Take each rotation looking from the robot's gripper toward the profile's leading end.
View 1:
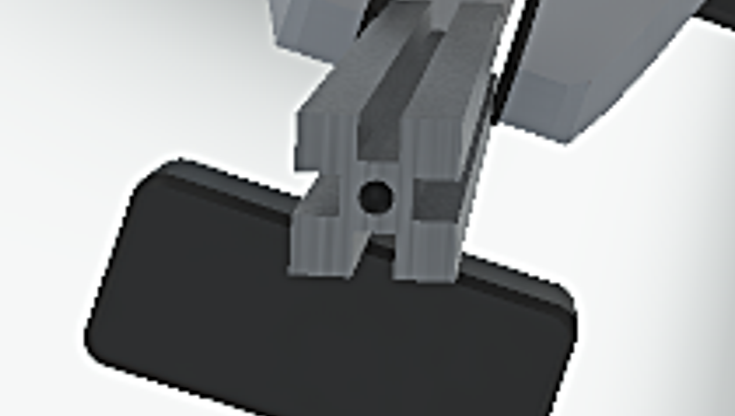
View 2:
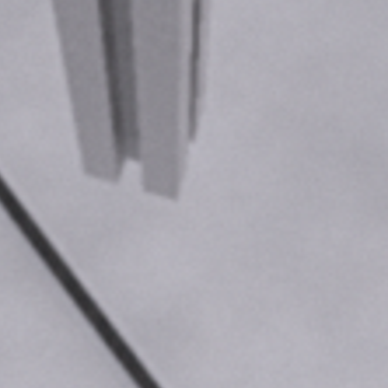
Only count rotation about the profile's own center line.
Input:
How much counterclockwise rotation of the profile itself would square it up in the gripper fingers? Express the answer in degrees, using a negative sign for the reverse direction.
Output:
16
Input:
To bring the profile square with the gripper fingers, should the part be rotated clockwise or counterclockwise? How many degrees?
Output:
16 degrees counterclockwise
